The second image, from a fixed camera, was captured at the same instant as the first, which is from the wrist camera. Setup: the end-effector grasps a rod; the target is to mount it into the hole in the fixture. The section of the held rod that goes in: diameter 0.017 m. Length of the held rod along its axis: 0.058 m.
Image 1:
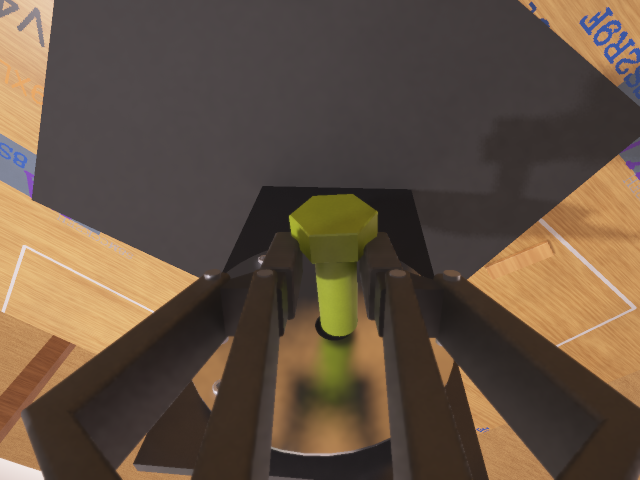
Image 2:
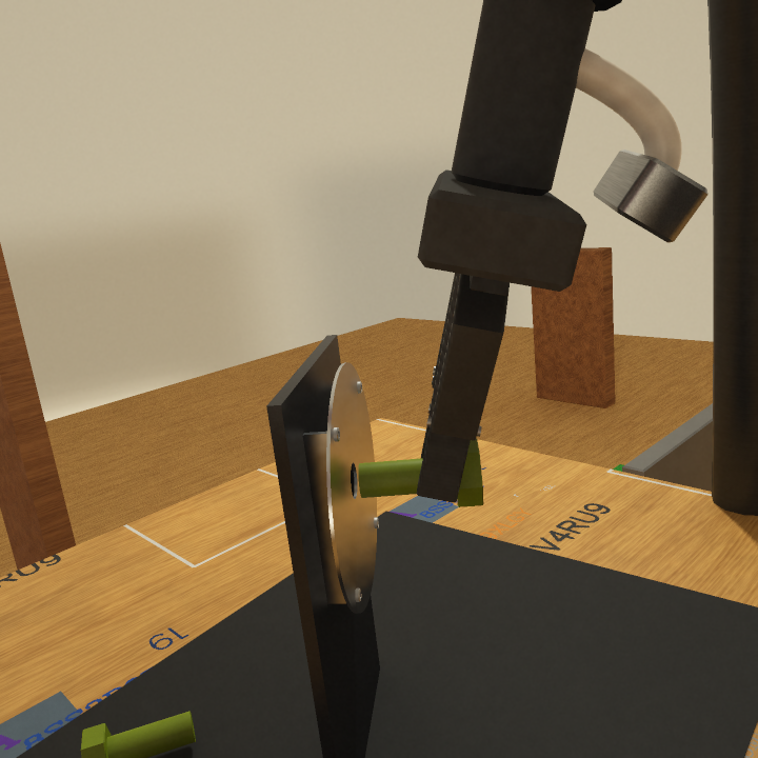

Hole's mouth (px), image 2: [354, 480]
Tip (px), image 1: [339, 321]
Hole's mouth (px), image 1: [334, 325]
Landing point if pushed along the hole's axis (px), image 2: [353, 481]
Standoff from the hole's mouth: 4 mm
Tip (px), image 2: [360, 480]
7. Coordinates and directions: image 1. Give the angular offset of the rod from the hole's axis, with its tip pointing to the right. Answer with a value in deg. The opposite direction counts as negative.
3
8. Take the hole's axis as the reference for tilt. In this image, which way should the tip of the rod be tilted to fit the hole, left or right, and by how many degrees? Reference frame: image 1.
Left, 3 degrees
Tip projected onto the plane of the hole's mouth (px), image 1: [339, 327]
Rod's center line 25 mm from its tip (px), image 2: [411, 476]
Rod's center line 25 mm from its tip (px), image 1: [336, 280]
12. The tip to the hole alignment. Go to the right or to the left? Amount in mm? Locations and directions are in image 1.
2 mm left
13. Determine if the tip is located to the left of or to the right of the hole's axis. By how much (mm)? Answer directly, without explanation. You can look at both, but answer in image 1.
2 mm right
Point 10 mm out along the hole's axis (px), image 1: [334, 310]
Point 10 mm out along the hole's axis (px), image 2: [373, 479]
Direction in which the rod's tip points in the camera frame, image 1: [0.07, 0.81, 0.58]
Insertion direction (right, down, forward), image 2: [-0.99, 0.07, 0.14]
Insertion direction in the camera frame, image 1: [0.02, 0.81, 0.58]
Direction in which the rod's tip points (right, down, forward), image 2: [-0.99, 0.09, 0.09]
